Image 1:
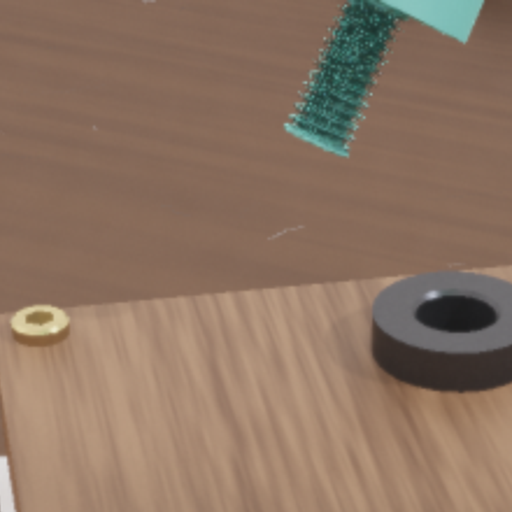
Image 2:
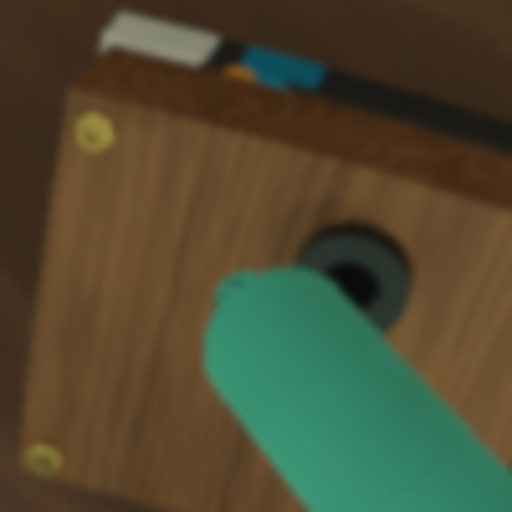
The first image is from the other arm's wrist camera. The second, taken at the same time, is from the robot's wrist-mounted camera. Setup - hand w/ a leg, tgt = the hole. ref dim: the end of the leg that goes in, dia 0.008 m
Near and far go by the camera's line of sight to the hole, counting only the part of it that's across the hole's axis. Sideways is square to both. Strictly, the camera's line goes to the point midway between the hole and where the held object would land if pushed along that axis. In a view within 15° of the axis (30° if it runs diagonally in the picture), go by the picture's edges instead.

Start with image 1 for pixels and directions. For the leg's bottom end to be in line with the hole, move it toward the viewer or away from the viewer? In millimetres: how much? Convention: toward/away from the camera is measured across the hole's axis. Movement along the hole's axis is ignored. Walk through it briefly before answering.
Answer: Image 1: tip at (315, 143), hole at (456, 310)
Image 2: tip at (239, 294), hole at (348, 290)
Let g be the gap along the axis, d the offset away from image 1's camera, and s the offset to the right in image 1
s ≈ -16.1 mm
In image 1 it looks 17.7 mm out along the axis: 0.88 g + 0.48 d + 0.02 s = 17.7
In image 2 it looks 4.9 mm out along the axis: 0.51 g - 0.83 d + 0.21 s = 4.9
Solving: g = 19.4 mm, d = 2.0 mm
So: 2.0 mm toward

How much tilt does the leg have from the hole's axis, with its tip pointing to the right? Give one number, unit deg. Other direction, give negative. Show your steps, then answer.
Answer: Tip at (315, 143)
10 mm back along its center line: (352, 58)
If it were straight, that would be at (314, 56)
The difference has a component of 37.2 px to the right
At about 9.29 px/mm, that's 37.2 / 9.29 = 4.0 mm
Its rear end leans asin(4.0 / 10) = 24° that way, so its tip points to the left
So: -24

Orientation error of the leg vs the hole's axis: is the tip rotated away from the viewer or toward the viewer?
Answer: toward
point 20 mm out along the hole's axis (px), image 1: (461, 149)
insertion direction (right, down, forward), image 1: [-0.05, 0.81, 0.58]
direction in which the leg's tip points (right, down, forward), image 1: [-0.42, 0.88, 0.21]
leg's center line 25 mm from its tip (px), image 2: (299, 365)
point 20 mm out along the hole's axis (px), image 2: (328, 357)
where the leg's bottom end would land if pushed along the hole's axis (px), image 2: (266, 233)
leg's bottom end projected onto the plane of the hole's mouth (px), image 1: (317, 299)

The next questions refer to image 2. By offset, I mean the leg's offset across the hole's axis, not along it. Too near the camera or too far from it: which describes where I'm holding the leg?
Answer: Too near the camera.

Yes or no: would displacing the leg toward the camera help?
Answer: No
